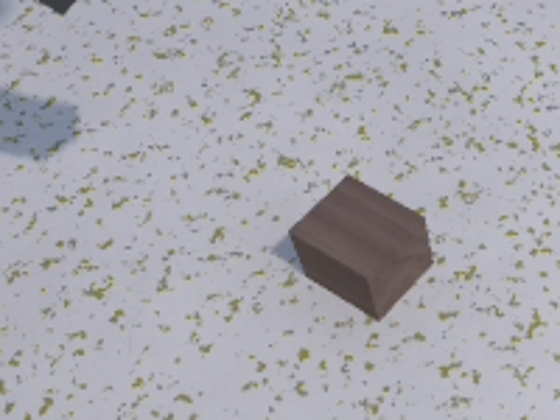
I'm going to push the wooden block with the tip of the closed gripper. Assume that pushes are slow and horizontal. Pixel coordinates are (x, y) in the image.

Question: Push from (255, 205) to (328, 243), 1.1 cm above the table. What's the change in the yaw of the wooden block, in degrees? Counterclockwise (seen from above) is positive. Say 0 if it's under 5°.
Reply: 24
